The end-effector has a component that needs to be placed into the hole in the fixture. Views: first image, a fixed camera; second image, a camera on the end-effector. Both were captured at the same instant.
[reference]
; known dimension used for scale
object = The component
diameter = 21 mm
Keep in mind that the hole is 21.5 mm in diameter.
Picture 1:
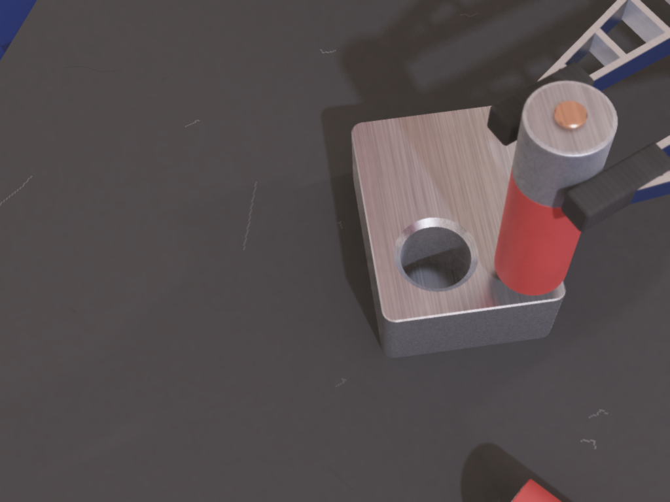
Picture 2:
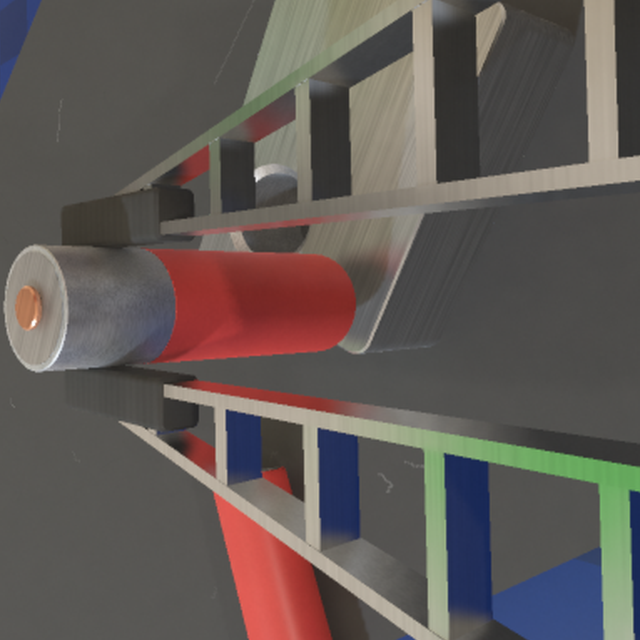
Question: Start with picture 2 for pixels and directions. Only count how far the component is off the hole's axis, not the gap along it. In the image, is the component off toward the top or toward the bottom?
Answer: Bottom

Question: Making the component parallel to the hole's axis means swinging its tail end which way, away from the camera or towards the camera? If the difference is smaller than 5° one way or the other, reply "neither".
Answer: neither

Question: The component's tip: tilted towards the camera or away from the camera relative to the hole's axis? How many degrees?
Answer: 1° towards

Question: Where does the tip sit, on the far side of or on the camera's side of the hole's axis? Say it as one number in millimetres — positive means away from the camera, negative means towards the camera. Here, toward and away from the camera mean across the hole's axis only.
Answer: -19.5
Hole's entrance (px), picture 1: (436, 253)
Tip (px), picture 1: (530, 263)
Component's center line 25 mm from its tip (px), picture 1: (542, 219)
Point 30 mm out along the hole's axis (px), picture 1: (442, 201)
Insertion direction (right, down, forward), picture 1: [0.04, 0.48, 0.88]
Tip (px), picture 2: (312, 302)
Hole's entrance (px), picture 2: (268, 216)
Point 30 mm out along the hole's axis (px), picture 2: (176, 210)
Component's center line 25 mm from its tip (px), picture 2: (228, 304)
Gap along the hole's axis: 8.0 mm
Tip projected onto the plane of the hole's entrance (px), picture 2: (336, 301)
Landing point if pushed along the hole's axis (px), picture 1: (526, 276)

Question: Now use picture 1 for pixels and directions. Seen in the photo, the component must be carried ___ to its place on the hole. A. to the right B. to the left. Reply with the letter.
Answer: B

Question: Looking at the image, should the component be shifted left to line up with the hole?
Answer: Yes
